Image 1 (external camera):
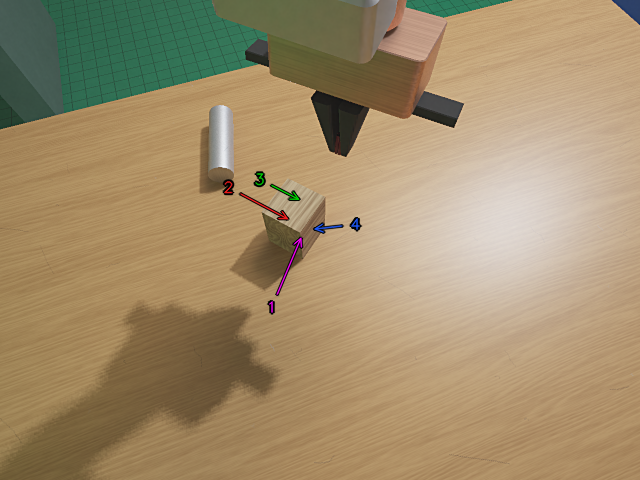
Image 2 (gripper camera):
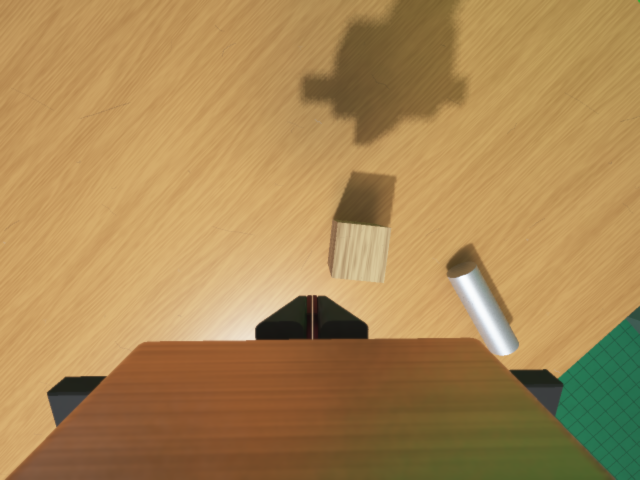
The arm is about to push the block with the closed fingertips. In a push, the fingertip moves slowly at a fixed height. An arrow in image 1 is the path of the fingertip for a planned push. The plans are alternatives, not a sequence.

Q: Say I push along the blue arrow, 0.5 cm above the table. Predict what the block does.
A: It slides, and turns counterclockwise by about 5° (seen from above).

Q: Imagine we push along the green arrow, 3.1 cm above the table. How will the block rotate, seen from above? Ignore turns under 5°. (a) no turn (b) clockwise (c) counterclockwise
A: b
